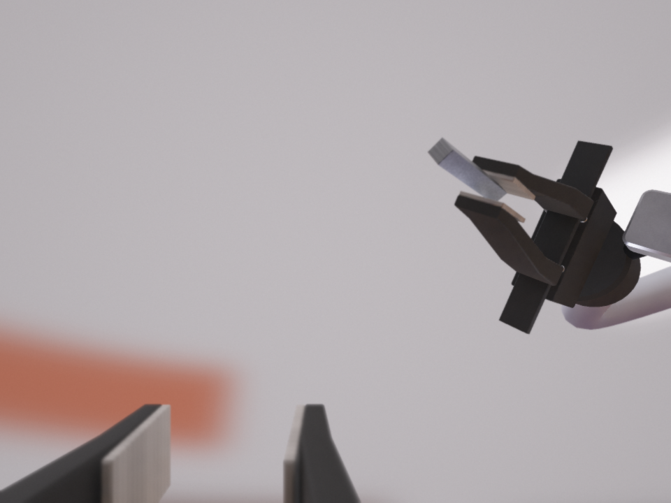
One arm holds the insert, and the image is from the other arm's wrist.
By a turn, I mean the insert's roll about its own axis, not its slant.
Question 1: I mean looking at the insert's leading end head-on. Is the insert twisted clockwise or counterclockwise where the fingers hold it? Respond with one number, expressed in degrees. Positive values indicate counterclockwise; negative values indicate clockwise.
-30

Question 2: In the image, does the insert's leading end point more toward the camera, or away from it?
Toward

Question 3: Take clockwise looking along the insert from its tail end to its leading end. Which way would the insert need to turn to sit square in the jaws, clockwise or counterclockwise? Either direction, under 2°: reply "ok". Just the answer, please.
Clockwise
